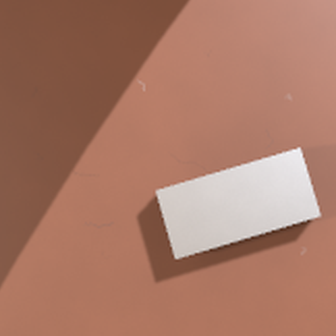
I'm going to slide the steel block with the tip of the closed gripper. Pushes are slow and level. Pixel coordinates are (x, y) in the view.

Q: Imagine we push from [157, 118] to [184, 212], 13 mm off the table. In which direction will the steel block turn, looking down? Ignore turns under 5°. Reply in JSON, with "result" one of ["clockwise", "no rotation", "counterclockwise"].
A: {"result": "counterclockwise"}
